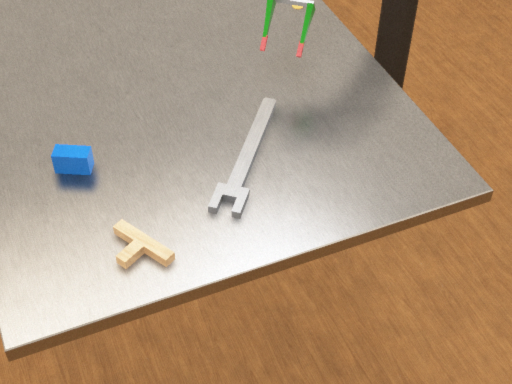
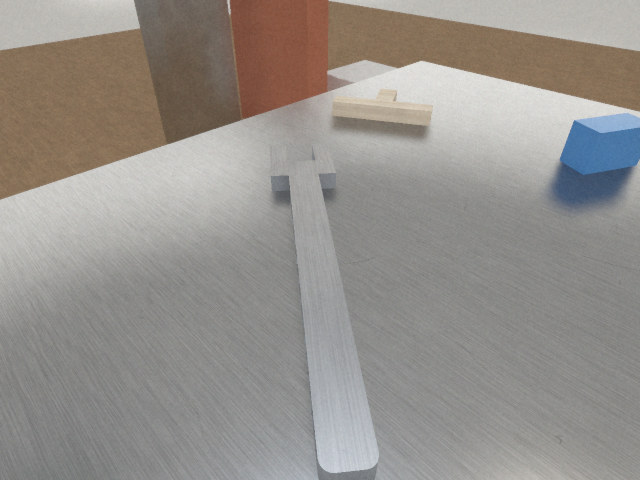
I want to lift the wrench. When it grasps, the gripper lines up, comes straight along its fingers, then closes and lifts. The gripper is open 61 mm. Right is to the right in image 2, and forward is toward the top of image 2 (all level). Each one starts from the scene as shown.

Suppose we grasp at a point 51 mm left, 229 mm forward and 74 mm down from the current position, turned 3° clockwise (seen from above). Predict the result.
A finger hits the wrench on the way in.

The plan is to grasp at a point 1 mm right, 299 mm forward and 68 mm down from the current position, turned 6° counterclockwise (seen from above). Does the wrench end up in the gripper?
No

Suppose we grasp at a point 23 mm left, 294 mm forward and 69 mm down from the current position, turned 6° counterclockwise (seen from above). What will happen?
It swings in the fingers, since they grip too far from its center of mass.

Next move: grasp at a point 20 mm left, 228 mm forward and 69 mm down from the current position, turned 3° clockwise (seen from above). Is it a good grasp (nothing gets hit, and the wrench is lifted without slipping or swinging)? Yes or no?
Yes

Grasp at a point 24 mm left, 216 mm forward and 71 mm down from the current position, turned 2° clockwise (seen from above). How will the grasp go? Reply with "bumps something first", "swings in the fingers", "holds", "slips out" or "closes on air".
holds

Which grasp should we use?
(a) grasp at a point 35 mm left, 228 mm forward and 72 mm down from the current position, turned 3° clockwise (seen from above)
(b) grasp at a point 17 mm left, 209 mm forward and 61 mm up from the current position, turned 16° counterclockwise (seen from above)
(a)

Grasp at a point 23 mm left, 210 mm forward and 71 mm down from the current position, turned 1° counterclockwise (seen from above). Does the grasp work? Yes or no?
Yes

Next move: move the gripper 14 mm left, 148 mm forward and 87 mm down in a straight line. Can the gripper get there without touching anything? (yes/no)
no
